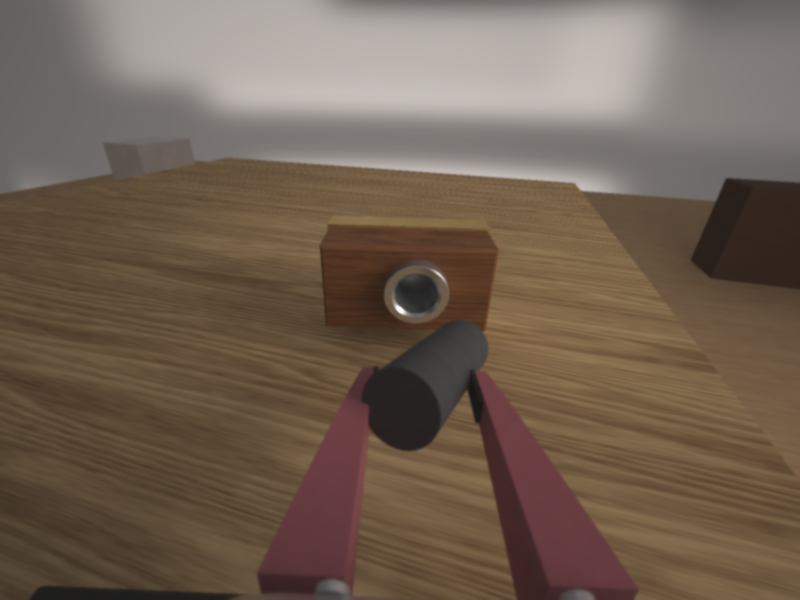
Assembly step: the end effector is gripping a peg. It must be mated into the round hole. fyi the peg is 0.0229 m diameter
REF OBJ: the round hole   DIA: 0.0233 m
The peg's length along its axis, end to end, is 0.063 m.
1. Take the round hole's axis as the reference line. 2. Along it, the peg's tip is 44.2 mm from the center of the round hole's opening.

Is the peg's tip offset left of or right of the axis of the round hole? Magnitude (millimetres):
Right, 17.0 mm
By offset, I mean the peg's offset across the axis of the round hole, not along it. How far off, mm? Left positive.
-17.0 mm
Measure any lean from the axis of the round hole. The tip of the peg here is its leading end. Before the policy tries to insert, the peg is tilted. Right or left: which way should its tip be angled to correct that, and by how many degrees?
Left, 19.9 degrees
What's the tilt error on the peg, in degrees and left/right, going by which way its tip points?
19.9° right
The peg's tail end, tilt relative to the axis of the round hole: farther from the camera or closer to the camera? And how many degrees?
Closer, 23.4°
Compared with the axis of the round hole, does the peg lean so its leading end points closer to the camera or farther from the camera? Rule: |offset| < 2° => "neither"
Farther
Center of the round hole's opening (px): (416, 296)
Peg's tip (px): (460, 346)
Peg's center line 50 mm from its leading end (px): (416, 391)
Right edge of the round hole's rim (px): (438, 293)
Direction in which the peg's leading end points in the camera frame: [0.42, -0.12, 0.90]
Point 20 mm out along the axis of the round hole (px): (417, 316)
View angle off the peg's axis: 21.5°
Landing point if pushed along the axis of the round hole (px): (449, 295)
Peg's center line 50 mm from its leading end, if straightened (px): (483, 448)
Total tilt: 30.3°
